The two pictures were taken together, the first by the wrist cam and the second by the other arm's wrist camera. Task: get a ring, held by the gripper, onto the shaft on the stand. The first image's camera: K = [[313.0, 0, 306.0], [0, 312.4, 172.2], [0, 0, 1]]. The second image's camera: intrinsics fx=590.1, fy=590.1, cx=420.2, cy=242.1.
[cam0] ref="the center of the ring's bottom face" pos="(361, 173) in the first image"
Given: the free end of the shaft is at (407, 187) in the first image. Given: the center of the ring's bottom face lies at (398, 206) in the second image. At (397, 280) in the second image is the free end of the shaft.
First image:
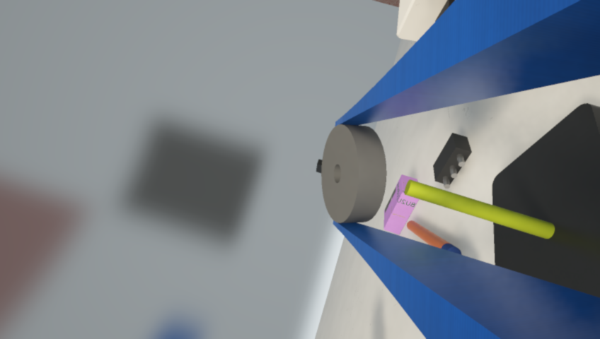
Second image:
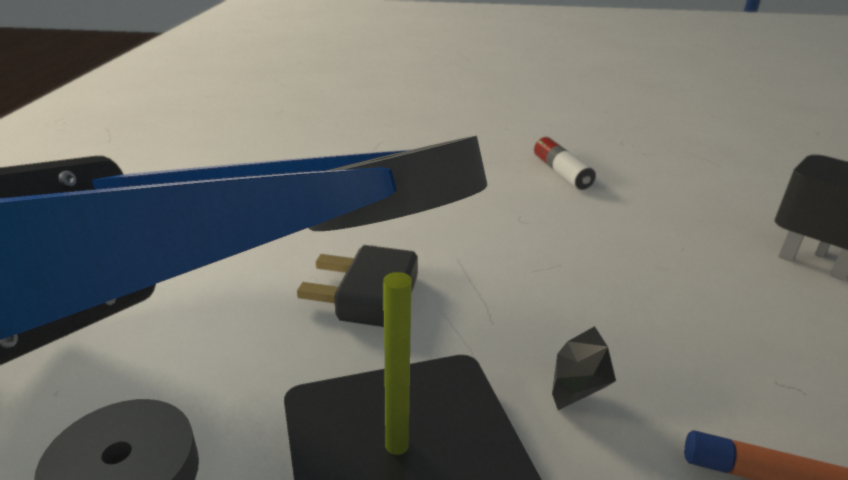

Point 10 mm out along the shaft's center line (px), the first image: (384, 180)
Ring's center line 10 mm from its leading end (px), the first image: (340, 173)
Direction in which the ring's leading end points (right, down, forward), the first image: [0.96, 0.01, 0.28]
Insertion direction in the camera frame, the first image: [0.95, 0.30, -0.07]
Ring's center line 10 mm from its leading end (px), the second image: (387, 163)
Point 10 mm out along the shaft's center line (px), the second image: (397, 245)
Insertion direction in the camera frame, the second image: [-0.02, 0.85, 0.52]
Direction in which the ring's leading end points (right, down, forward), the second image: [0.23, 0.96, 0.17]
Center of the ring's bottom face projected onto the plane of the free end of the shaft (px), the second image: (398, 279)
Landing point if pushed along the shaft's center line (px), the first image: (407, 188)
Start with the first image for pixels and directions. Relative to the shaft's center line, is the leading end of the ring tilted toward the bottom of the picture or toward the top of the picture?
Up
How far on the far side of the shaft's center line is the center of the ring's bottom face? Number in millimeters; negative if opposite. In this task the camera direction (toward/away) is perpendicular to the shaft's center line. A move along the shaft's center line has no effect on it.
0.0
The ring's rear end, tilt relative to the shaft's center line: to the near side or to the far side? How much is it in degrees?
21° to the near side
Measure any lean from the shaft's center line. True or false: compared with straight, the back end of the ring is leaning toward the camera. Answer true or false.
true
